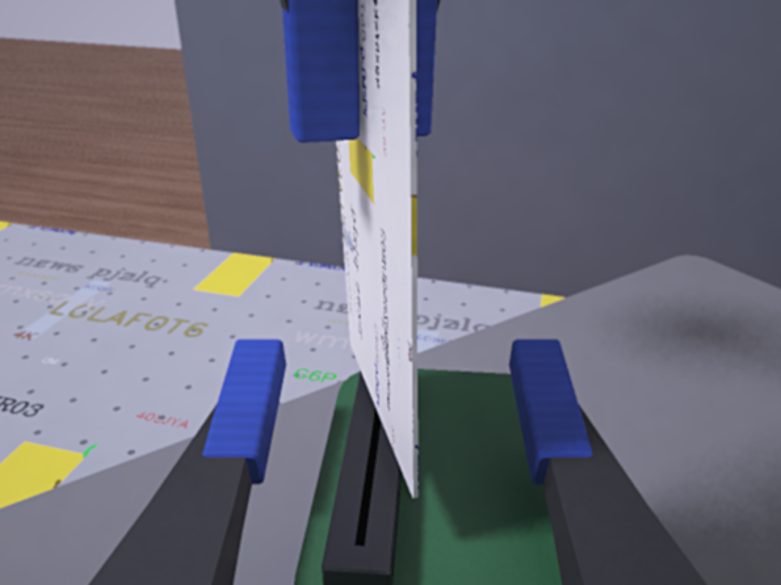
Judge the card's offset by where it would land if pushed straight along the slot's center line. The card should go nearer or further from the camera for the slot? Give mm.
Nearer, 5.1 mm.
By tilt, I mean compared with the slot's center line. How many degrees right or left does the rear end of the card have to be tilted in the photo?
2.2° right.
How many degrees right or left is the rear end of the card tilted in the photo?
2.2° left.
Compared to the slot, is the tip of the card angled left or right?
Right.
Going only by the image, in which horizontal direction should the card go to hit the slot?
Leftward
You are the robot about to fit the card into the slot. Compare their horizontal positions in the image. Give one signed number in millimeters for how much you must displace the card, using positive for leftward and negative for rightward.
+0.9 mm
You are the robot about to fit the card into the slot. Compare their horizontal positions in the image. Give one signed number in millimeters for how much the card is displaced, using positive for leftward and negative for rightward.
-0.9 mm
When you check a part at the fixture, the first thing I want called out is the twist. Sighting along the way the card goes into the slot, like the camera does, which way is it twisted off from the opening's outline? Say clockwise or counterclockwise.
counterclockwise
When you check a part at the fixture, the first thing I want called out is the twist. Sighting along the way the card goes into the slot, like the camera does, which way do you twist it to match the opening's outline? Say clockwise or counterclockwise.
clockwise
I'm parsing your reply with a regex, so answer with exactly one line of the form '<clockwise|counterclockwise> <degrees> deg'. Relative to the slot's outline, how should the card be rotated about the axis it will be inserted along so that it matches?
clockwise 19.7 deg
